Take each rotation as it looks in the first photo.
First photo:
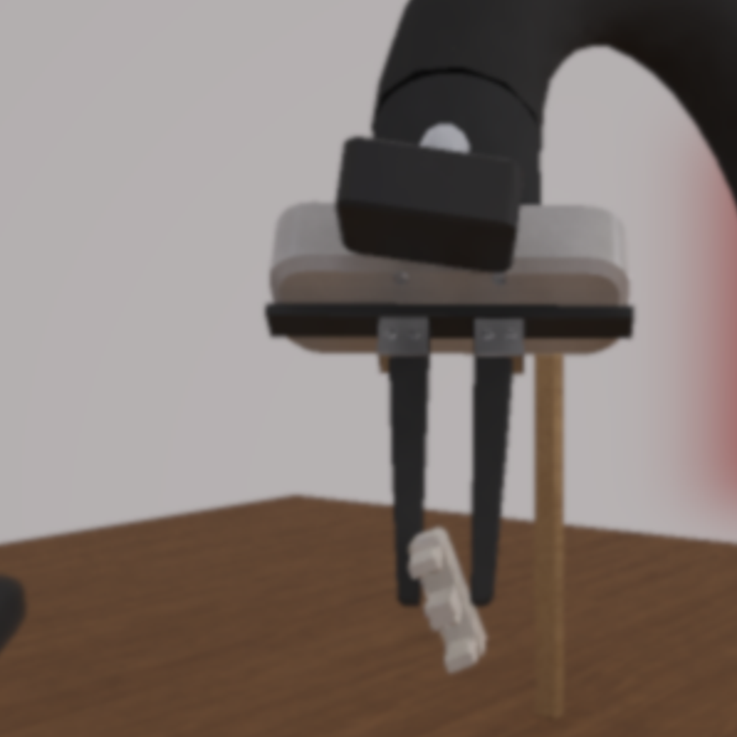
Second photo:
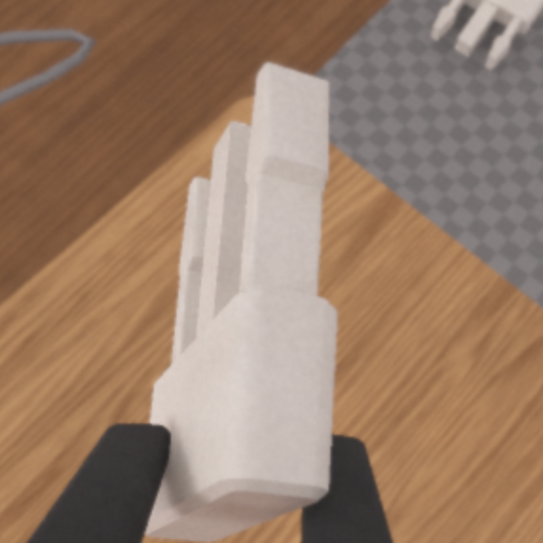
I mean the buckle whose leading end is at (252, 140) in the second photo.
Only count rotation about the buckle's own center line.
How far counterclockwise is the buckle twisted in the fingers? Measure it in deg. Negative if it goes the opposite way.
20
